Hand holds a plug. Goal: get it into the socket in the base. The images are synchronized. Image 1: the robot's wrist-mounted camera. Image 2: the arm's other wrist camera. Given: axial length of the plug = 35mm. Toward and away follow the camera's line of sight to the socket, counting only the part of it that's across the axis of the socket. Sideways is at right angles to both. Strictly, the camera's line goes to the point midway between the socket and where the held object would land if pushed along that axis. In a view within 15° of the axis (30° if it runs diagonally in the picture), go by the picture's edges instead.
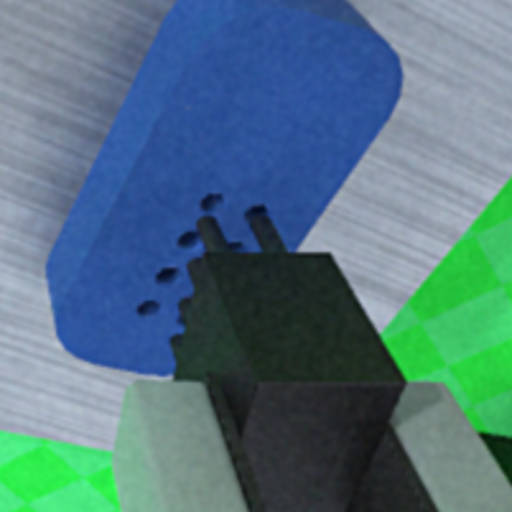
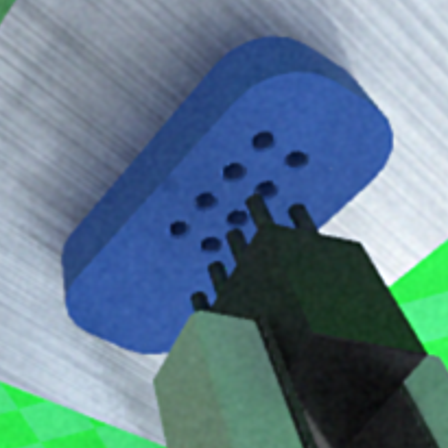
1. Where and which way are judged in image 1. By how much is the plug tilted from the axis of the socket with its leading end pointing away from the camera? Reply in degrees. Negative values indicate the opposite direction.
1
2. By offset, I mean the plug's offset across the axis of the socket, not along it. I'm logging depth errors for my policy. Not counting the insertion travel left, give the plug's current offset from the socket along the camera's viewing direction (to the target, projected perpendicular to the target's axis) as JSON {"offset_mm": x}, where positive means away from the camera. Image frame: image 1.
{"offset_mm": -5.3}
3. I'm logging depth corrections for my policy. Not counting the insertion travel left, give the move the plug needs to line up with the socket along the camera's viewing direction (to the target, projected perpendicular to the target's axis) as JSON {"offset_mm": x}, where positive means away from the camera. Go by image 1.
{"offset_mm": 5.3}
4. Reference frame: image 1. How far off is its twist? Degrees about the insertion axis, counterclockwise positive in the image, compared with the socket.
+16
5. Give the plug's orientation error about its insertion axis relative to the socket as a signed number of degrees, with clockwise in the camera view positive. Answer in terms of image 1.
-16°
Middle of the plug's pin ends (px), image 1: (217, 284)
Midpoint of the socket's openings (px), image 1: (201, 264)
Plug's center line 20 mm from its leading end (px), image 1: (257, 382)
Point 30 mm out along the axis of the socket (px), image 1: (257, 402)
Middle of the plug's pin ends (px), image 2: (245, 255)
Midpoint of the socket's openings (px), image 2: (235, 196)
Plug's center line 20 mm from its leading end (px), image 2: (278, 338)
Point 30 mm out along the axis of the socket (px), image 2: (283, 310)
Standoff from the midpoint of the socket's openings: 11.0 mm
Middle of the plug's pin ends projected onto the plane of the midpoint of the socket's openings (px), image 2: (230, 218)
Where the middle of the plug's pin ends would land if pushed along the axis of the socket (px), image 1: (199, 240)
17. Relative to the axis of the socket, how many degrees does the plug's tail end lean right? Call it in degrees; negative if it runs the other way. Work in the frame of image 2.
0
